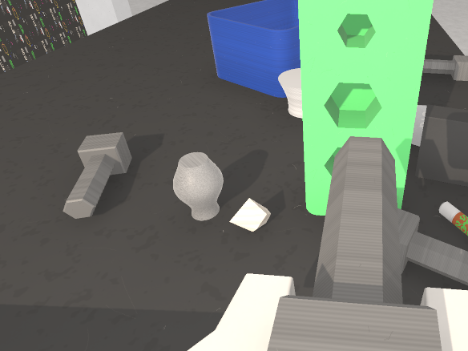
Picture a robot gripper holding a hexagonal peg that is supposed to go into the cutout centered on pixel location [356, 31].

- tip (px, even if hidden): x=364, y=155
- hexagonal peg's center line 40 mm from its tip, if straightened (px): x=369, y=279
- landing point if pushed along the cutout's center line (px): x=361, y=63
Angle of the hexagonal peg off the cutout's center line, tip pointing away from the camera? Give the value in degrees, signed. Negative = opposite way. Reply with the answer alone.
-4.5
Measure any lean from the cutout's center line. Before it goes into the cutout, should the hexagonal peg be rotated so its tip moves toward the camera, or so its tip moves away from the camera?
It should be rotated so its tip moves away from the camera.
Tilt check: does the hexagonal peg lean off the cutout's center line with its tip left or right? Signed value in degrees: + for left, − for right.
-3.2
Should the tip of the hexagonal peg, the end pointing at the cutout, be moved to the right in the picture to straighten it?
No
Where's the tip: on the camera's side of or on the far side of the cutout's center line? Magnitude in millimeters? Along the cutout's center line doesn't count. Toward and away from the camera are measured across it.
far side, 15 mm
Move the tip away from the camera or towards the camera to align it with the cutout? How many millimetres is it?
towards, 15 mm
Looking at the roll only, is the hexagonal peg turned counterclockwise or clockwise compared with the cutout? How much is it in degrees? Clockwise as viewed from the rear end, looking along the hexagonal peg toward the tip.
counterclockwise, 1.1°
